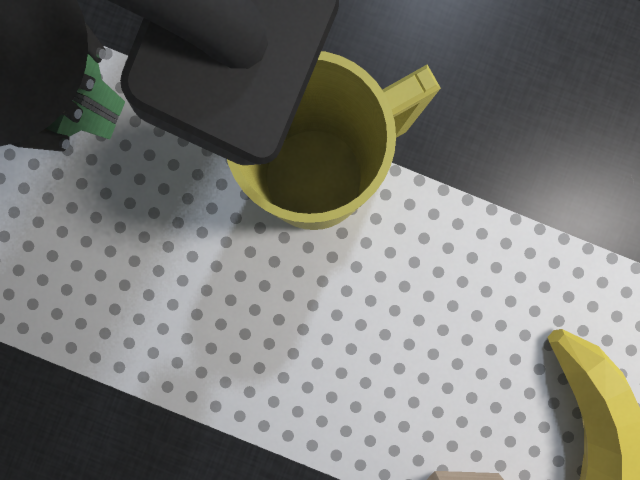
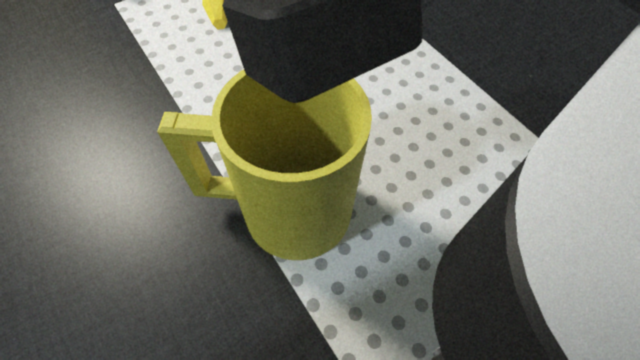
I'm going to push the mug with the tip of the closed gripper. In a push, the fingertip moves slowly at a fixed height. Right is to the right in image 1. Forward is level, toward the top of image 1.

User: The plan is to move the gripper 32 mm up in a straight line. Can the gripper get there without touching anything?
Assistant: Yes
